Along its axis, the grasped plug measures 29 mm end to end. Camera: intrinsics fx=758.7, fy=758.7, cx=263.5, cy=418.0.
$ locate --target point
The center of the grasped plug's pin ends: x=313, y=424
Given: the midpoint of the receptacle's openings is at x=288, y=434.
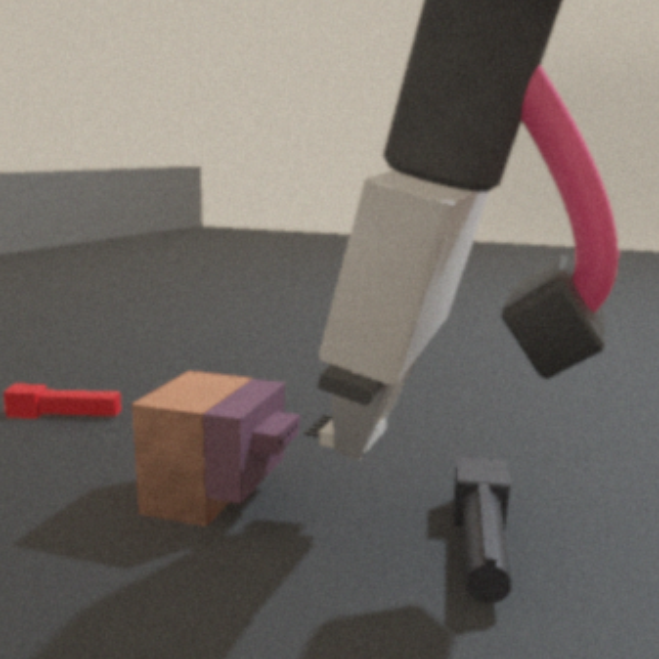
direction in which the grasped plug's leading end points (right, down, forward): [-0.90, -0.14, 0.42]
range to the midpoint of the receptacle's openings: 34.2 cm
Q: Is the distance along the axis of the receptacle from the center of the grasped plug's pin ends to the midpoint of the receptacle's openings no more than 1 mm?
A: no
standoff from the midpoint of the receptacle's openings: 13 mm
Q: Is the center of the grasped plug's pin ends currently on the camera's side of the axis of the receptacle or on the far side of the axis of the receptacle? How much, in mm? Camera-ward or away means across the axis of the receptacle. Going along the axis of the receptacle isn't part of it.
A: Hard to tell from this view: somewhere between 16 mm to the camera's side and 4 mm to the camera's side. I'd look again from closer, or from another side.
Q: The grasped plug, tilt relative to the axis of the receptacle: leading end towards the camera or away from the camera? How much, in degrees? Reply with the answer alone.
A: away, 5°
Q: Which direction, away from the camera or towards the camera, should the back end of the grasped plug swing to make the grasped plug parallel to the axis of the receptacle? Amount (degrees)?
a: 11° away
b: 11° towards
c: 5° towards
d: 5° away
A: d
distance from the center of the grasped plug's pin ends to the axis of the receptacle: 8 mm
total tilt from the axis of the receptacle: 5°
